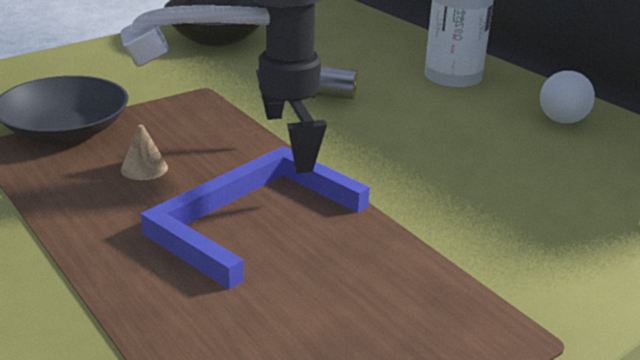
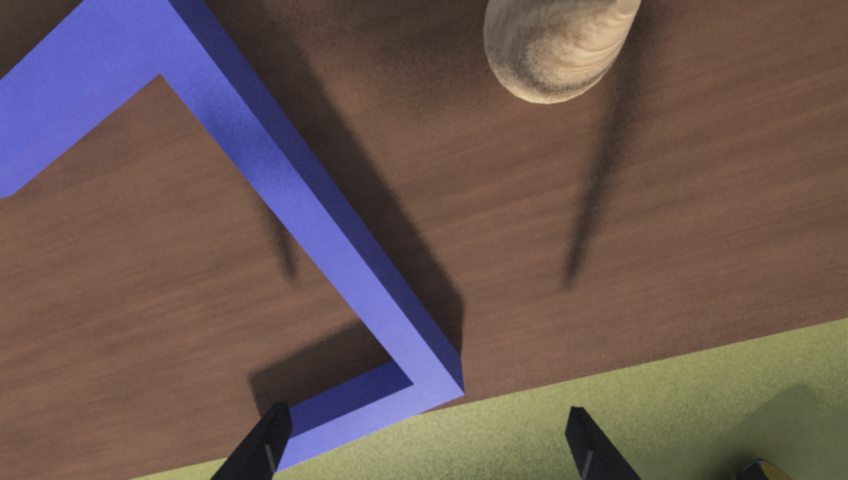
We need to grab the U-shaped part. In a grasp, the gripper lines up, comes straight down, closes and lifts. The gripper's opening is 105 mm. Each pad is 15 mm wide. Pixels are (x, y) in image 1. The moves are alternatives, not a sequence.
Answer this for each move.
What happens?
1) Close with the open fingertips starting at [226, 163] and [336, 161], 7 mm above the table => It slips out as the fingers close.
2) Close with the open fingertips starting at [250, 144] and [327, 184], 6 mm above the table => A finger hits the U-shaped part on the way in.
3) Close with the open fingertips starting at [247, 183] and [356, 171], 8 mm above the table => A finger hits the U-shaped part on the way in.
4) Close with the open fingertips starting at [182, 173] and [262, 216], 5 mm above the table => It's held firmly, and lifts cleanly.
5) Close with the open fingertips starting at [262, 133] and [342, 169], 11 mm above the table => The fingers miss it, and close on air.
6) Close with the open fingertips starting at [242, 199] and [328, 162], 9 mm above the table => It's held firmly, and lifts cleanly.
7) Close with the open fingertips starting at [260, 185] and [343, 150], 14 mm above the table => It's held firmly, and lifts cleanly.
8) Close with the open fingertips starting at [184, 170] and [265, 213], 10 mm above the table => It's held firmly, and lifts cleanly.
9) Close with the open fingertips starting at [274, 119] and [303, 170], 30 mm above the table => The fingers miss it, and close on air.
